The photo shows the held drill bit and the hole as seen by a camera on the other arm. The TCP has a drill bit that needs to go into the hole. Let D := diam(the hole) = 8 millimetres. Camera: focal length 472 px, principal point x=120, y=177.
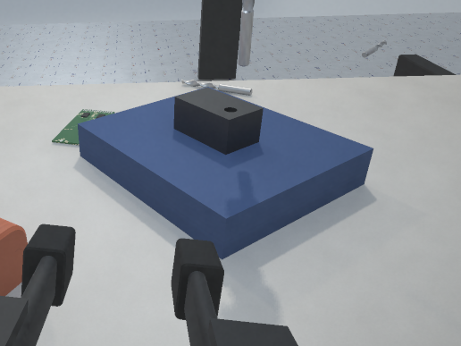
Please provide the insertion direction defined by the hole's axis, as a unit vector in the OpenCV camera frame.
[0.03, 0.87, 0.50]
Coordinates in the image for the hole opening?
x=230, y=109
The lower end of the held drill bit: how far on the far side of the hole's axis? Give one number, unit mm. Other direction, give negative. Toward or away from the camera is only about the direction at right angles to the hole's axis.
1.5
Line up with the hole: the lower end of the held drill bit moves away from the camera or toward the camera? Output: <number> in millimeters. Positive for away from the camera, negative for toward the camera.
-1.5
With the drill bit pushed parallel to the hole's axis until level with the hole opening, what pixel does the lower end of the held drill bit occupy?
x=239, y=109
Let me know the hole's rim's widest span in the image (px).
13 px
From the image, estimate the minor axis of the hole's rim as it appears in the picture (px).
5 px
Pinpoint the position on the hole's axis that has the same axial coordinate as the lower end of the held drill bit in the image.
x=234, y=64
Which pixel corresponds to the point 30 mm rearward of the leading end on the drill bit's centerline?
x=247, y=13
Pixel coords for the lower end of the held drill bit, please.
x=243, y=64
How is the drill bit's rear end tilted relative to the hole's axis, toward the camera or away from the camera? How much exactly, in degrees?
Toward, 8°
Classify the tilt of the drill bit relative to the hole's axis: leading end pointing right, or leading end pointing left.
Right
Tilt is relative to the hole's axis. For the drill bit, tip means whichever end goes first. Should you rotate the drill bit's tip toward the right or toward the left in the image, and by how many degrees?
Toward the left, 2°
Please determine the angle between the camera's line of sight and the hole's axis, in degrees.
68°
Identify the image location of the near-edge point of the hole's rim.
x=230, y=112
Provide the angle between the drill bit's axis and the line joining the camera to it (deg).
65°
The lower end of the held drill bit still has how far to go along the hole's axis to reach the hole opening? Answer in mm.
28.1 mm
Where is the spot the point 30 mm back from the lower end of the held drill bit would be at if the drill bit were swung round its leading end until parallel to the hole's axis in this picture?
x=249, y=11
